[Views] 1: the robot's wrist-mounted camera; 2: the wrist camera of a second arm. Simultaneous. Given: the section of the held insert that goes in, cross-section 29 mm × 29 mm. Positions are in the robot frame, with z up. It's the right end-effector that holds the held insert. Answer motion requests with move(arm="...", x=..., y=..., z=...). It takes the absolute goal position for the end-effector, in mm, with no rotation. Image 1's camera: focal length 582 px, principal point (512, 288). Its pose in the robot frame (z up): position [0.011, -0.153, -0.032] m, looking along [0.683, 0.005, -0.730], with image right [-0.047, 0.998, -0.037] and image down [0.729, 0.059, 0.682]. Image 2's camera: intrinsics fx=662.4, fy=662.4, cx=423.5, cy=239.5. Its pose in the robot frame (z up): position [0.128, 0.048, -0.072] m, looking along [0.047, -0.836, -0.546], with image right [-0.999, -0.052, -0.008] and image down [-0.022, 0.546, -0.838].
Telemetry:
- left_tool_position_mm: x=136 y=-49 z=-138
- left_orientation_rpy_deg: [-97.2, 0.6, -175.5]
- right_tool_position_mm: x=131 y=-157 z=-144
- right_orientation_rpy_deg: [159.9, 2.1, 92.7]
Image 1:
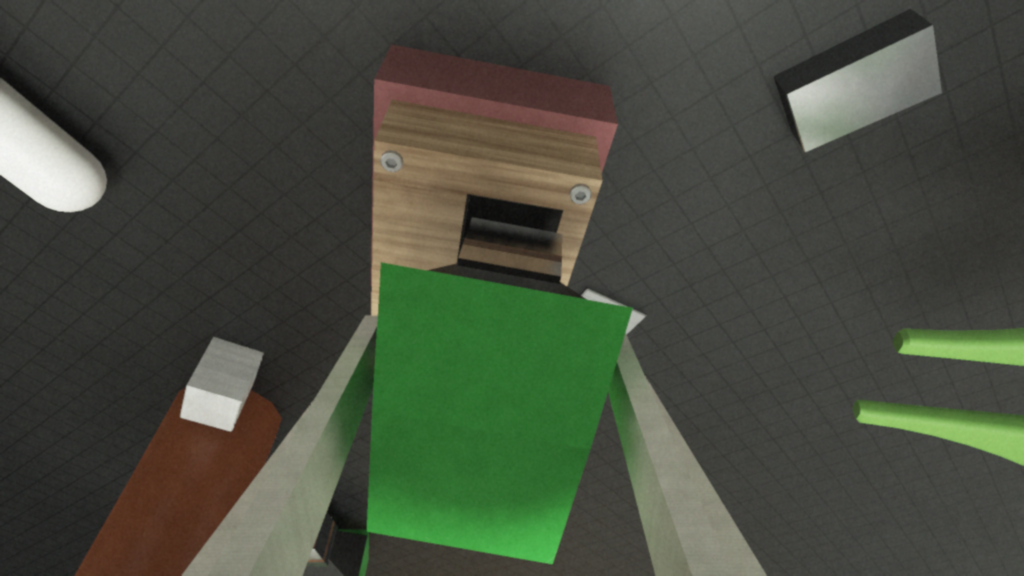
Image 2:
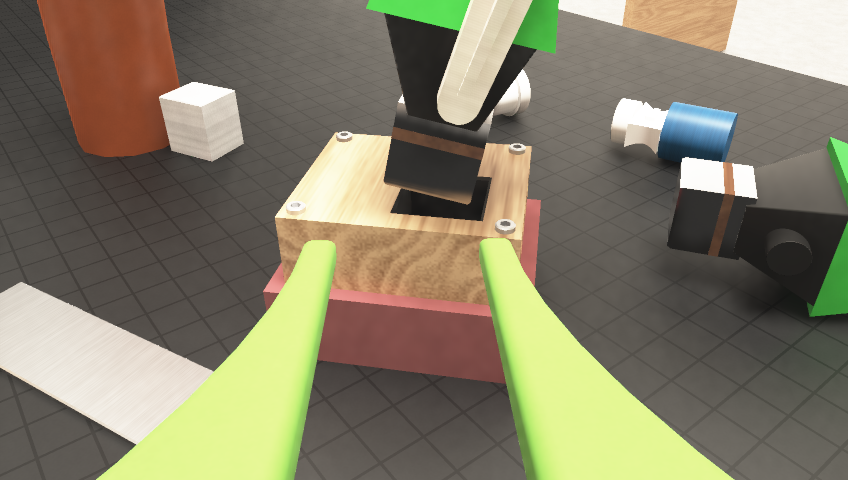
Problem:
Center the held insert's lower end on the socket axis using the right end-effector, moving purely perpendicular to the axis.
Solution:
move(arm="right", x=127, y=-159, z=-144)
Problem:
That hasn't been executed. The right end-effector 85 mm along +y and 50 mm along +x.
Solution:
move(arm="right", x=181, y=-72, z=-144)
